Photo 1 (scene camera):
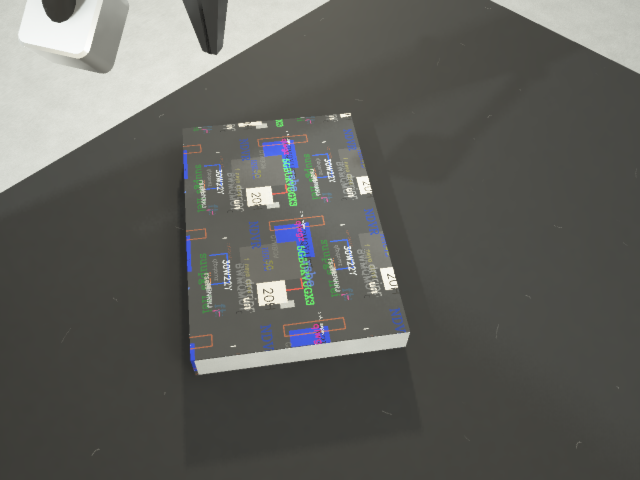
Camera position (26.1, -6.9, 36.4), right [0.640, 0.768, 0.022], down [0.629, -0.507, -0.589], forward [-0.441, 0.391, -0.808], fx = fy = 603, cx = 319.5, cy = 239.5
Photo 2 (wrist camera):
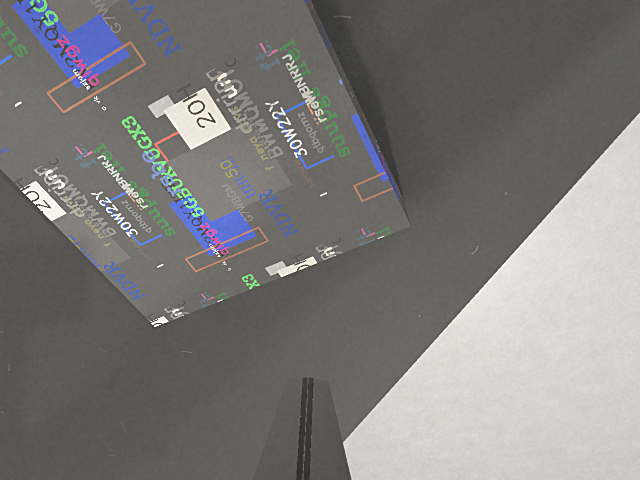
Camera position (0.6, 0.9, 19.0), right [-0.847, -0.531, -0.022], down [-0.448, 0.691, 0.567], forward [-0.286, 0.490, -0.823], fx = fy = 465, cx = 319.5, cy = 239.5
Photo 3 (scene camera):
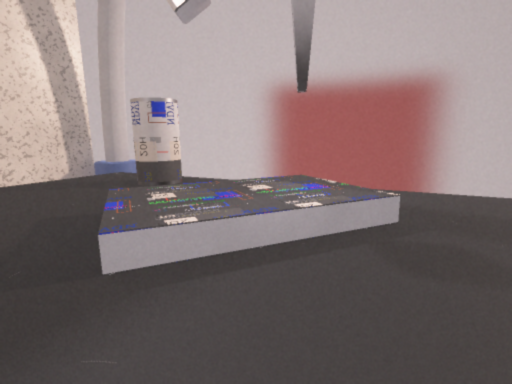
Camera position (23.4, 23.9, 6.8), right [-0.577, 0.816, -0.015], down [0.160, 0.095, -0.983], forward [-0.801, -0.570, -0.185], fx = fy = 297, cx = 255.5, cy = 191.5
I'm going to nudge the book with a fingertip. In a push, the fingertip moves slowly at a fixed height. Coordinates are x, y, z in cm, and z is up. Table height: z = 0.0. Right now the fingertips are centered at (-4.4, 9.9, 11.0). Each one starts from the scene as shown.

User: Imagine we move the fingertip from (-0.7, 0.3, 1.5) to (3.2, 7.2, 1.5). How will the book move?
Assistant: It slides along with almost no turn.

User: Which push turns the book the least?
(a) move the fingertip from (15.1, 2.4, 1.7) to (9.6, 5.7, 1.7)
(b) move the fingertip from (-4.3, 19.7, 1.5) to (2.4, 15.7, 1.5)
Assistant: (a)

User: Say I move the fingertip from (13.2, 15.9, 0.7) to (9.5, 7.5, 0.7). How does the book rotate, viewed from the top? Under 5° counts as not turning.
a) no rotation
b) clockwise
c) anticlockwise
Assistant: b

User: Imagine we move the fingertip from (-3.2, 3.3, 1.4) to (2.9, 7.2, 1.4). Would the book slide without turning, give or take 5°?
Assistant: Yes.

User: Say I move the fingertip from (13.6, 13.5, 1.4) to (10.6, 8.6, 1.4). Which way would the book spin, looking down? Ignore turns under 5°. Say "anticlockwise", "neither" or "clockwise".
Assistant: clockwise

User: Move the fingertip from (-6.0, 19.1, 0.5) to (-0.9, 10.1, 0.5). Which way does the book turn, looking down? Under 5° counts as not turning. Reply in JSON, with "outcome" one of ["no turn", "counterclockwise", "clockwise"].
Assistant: {"outcome": "counterclockwise"}

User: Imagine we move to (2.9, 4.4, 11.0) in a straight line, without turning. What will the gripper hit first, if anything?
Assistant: Nothing

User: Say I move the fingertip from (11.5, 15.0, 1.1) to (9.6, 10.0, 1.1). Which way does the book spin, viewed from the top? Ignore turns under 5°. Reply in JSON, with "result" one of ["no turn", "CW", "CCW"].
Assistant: {"result": "CW"}

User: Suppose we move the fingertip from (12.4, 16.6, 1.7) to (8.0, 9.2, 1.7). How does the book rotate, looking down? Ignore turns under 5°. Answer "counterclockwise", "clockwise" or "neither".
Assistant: clockwise

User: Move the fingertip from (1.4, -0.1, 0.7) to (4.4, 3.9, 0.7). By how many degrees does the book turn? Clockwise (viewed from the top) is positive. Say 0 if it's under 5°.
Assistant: -10

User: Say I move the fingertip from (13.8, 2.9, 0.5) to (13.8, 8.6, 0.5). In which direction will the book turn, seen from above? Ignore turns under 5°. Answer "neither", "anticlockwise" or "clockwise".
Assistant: anticlockwise

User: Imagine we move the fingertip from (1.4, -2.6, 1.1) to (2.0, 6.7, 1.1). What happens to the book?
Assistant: It slides, and turns clockwise by about 10° (seen from above).
